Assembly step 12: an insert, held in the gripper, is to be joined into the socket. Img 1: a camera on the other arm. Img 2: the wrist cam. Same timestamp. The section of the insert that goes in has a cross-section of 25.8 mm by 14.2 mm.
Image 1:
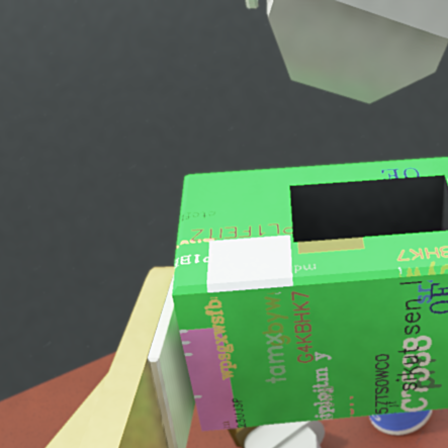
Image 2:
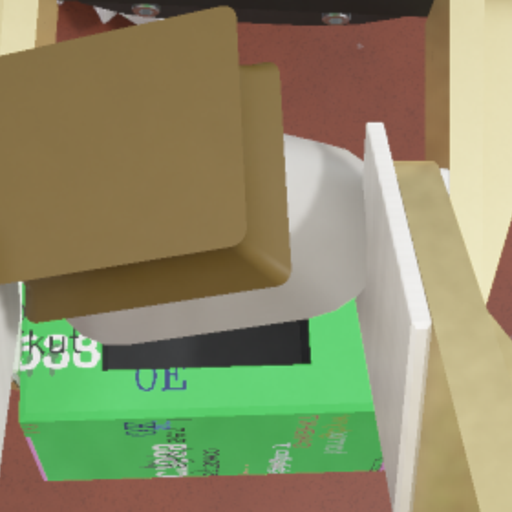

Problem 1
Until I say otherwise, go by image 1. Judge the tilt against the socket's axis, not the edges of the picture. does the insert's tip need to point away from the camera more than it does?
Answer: yes
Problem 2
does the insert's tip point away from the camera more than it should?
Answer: no
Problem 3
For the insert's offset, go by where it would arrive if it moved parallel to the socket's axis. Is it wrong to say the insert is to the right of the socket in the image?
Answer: Yes
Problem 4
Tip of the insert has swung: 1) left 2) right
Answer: 1
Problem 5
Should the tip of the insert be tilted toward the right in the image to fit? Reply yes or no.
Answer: yes
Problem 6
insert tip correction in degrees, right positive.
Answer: 21
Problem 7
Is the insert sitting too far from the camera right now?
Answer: Yes
